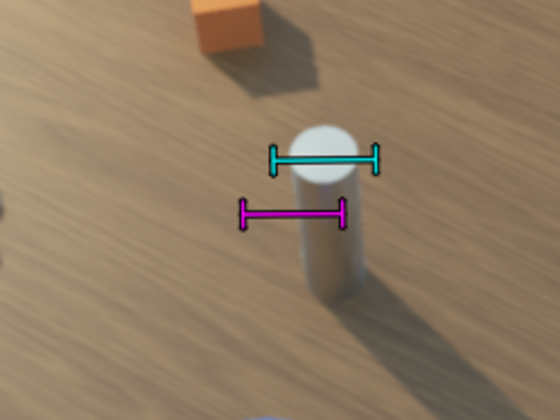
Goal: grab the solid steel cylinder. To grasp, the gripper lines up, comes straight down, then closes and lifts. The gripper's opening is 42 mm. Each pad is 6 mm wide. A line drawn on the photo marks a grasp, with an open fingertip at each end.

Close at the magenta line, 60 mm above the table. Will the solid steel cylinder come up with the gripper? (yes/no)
no
